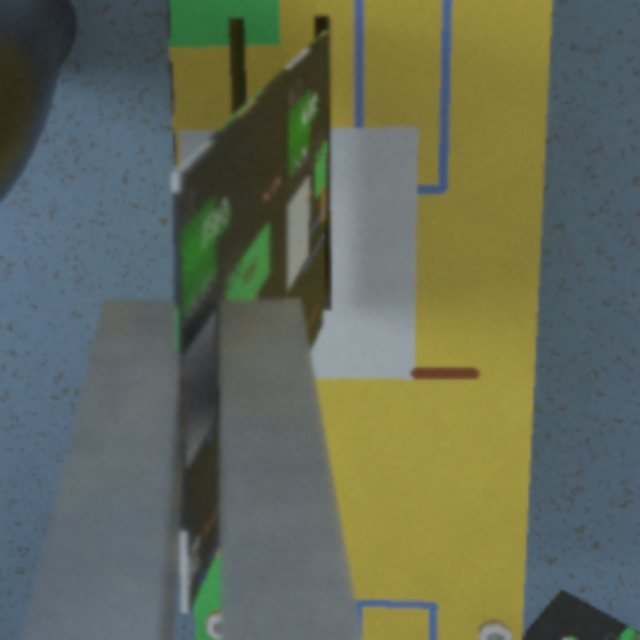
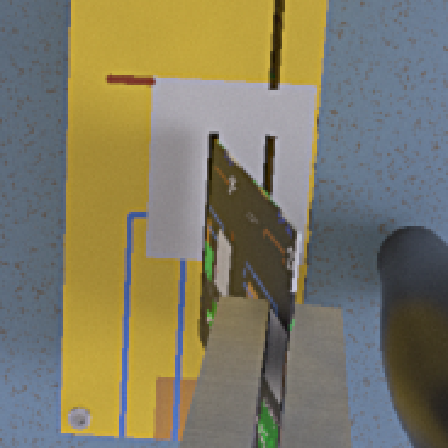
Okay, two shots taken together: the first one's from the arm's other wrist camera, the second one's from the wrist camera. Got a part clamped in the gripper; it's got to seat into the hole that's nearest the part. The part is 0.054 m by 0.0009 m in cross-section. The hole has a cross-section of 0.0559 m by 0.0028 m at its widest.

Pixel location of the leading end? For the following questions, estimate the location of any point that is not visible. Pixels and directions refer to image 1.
(323, 183)

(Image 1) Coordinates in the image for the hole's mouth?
(323, 168)

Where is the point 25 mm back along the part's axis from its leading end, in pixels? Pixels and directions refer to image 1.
(294, 229)

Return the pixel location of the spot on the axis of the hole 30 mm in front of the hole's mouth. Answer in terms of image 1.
(324, 220)

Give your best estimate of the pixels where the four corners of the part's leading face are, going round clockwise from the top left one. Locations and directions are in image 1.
(323, 39), (329, 39), (323, 317), (318, 316)

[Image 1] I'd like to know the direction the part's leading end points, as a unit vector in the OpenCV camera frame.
[0.31, -0.29, 0.91]

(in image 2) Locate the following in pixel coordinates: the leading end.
(207, 240)

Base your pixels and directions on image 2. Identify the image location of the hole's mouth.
(208, 233)

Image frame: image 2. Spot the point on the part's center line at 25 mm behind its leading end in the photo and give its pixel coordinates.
(225, 269)

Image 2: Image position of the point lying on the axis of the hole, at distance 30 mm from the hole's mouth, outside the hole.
(205, 268)

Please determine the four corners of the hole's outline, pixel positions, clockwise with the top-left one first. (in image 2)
(208, 132), (219, 132), (208, 331), (198, 330)

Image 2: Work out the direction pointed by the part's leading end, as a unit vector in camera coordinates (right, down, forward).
[-0.16, -0.21, 0.96]

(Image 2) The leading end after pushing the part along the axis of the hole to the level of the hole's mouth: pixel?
(208, 231)

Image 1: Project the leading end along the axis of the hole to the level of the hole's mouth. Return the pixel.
(323, 171)

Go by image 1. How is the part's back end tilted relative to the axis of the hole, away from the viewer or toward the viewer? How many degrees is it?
0°

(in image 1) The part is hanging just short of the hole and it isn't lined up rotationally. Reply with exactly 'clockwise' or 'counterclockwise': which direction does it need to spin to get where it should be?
counterclockwise

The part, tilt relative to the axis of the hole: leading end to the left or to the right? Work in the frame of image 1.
Right

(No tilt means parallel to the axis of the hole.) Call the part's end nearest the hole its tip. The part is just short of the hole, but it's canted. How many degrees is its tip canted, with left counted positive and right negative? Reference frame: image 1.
-11°

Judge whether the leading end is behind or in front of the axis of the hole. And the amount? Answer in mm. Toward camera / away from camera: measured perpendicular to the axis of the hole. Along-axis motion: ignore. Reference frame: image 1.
1 mm behind

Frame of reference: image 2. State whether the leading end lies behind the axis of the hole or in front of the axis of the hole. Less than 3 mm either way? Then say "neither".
neither
